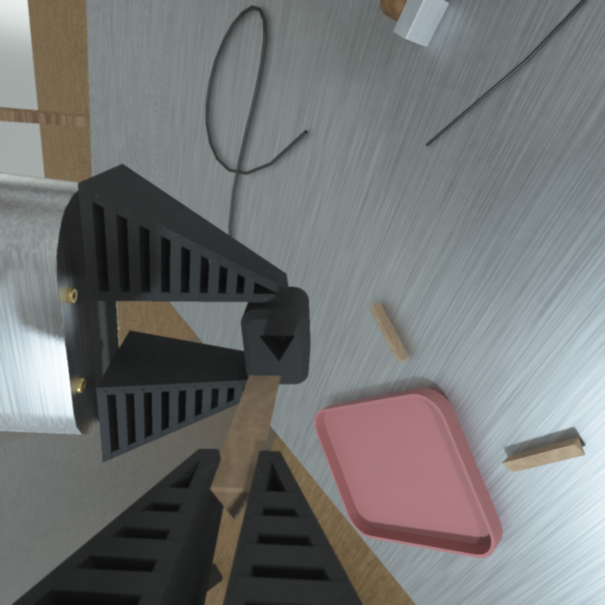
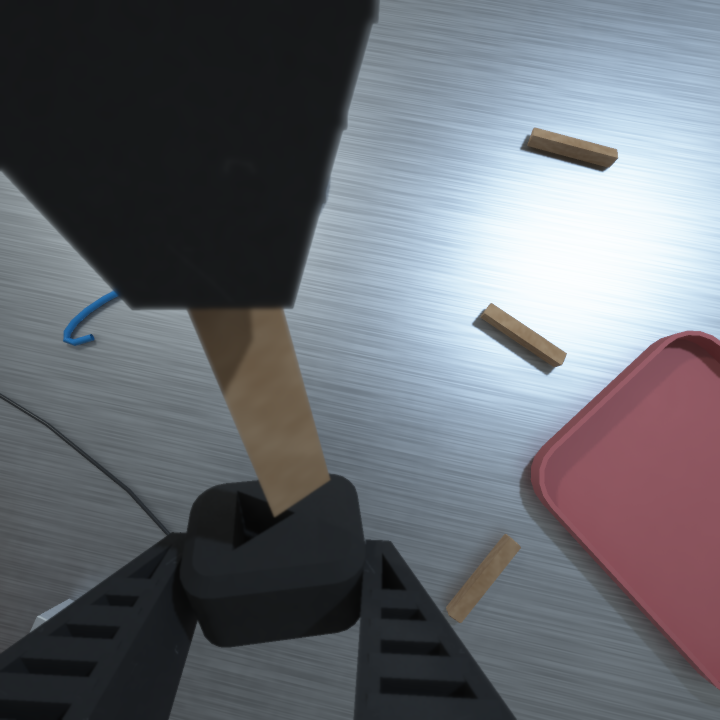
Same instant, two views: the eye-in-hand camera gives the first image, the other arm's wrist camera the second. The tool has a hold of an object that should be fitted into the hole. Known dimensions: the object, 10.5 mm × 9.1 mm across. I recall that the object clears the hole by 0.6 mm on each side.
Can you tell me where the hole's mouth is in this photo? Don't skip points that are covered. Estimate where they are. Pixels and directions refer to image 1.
x=277, y=344

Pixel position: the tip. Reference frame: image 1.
x=265, y=382

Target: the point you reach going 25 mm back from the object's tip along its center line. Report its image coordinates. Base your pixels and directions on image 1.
x=252, y=428

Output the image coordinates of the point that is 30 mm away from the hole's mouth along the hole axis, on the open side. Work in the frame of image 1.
x=266, y=402

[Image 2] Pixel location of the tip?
x=294, y=488

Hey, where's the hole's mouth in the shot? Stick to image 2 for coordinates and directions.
x=255, y=517

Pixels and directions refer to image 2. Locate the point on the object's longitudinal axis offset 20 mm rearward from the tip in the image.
x=262, y=399

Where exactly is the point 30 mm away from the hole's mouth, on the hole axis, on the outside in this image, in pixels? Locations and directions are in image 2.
x=229, y=393

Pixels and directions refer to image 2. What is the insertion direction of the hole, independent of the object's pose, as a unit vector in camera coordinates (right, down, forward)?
[-0.01, 0.79, 0.61]

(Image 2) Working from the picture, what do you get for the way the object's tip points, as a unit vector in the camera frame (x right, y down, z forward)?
[0.13, 0.78, 0.61]

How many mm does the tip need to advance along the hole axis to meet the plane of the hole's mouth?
11.3 mm

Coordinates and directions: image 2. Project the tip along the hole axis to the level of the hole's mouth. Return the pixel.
x=299, y=528

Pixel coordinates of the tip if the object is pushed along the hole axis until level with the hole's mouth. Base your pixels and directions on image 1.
x=269, y=363

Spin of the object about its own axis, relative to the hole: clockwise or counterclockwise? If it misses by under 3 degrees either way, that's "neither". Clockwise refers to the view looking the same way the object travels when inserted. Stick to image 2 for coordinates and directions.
neither

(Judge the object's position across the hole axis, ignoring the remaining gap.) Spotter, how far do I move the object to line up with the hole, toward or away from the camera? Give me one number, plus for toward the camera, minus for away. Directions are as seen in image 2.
-4.4 mm

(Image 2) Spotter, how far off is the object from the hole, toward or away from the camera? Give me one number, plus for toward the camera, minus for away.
+4.4 mm

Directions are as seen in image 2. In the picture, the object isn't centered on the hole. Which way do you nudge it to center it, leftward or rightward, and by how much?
Leftward, 7.3 mm

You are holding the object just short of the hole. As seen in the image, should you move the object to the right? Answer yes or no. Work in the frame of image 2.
No
